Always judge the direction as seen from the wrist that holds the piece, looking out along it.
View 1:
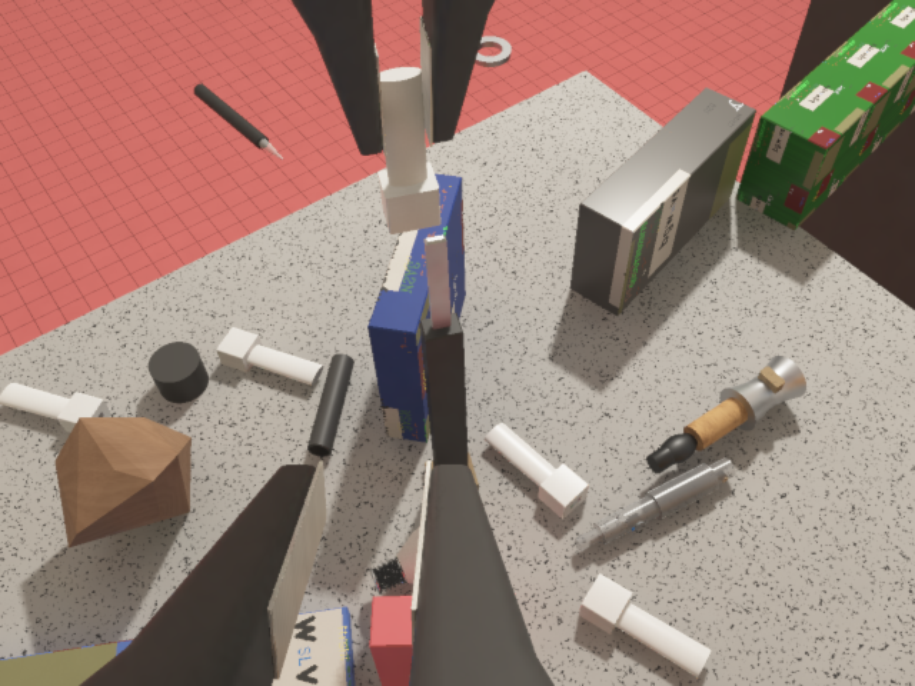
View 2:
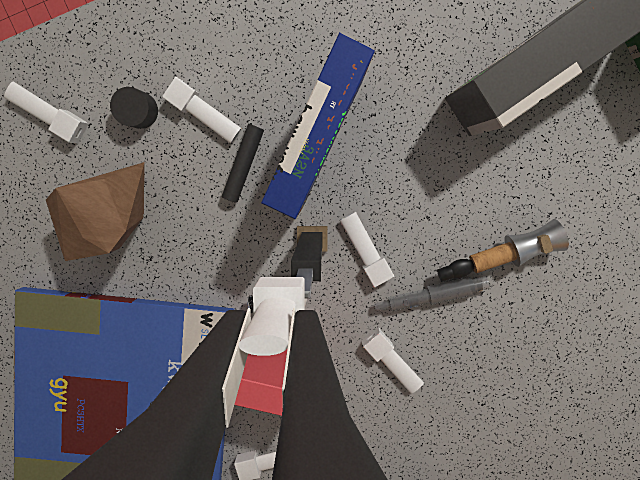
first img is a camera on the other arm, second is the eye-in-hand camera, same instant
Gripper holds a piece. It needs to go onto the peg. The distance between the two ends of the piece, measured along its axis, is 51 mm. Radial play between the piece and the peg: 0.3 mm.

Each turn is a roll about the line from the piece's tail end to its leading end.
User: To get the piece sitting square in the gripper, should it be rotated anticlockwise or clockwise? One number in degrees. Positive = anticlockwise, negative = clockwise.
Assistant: 0
